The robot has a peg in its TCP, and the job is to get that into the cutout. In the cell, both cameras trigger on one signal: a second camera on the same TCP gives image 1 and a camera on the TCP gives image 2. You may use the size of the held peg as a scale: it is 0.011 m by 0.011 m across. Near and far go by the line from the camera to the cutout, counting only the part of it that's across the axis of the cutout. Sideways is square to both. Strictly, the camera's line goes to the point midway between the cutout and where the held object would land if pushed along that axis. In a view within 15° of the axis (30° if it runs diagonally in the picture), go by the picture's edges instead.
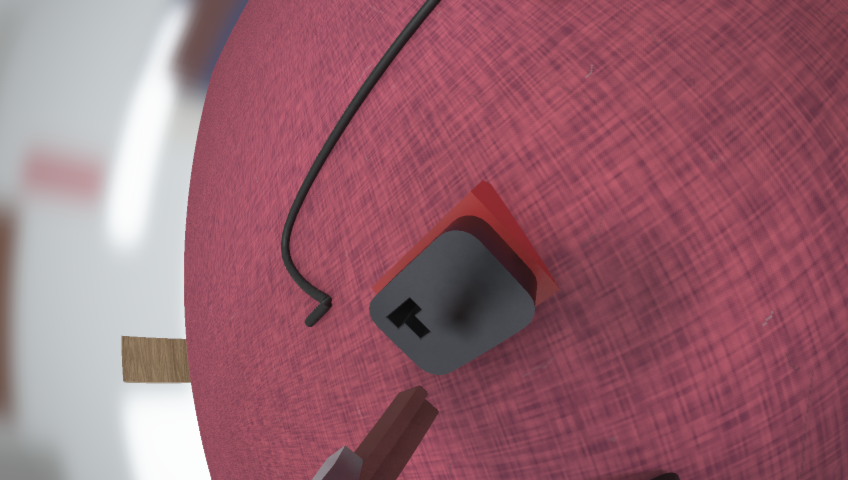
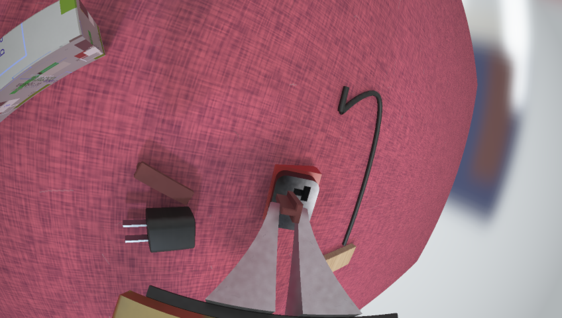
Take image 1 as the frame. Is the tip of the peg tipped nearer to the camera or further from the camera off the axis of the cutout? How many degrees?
nearer, 11°
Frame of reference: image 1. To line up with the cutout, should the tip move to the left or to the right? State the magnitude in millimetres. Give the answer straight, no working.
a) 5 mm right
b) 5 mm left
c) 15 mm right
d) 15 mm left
d
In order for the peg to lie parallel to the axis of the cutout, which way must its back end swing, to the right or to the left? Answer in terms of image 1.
right
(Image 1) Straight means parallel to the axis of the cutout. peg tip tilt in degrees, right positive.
4
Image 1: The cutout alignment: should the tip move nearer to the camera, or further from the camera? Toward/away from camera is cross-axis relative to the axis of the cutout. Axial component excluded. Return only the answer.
nearer
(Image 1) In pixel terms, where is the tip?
(423, 399)
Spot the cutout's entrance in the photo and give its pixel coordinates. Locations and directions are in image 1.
(411, 322)
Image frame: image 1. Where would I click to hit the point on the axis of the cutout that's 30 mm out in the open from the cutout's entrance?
(367, 383)
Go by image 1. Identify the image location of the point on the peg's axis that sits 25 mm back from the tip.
(375, 469)
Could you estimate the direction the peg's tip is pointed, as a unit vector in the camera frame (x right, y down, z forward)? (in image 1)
[0.47, -0.45, 0.76]
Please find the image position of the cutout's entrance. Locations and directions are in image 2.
(301, 193)
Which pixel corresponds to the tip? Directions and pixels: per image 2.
(283, 197)
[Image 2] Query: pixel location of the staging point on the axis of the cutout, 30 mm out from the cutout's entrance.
(306, 209)
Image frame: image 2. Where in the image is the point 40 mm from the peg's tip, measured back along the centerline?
(290, 211)
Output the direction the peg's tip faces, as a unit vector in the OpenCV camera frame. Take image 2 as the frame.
[-0.09, -0.03, 1.00]
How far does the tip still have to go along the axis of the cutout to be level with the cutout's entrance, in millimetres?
20 mm
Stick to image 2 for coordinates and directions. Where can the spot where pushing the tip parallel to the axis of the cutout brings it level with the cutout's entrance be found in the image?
(282, 187)
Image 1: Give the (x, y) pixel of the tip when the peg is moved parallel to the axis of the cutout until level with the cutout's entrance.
(443, 358)
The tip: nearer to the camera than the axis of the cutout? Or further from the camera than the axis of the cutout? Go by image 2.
nearer
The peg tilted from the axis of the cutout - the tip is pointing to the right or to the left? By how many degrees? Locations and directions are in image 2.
left, 5°
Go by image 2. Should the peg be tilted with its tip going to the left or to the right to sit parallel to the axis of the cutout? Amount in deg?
right, 5°
